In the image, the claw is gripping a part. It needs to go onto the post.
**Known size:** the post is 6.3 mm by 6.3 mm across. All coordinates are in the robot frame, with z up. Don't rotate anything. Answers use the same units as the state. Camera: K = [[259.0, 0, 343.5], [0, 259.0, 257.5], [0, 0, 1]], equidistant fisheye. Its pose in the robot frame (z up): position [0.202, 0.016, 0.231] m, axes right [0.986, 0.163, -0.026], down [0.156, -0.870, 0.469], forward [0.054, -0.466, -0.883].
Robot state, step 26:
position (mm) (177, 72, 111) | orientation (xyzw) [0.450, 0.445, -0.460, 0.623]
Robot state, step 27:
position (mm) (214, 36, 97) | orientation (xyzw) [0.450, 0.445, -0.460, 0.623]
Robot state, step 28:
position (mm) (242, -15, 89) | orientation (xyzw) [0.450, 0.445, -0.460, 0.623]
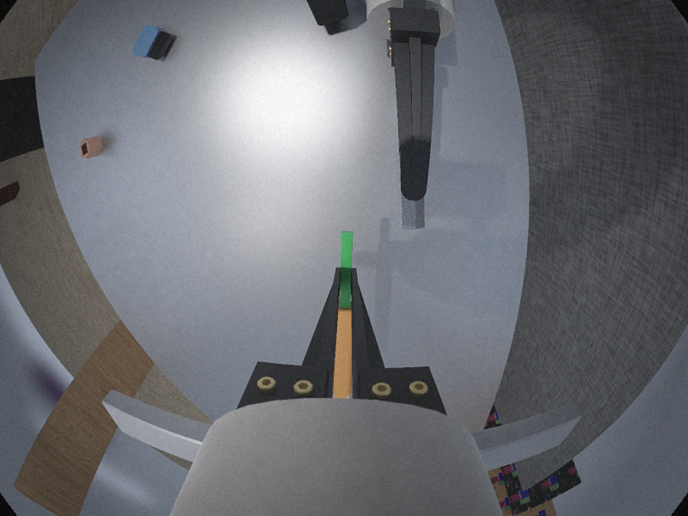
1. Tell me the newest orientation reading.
[0.450, 0.445, -0.460, 0.623]
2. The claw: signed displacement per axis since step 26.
(65, -87, -22)
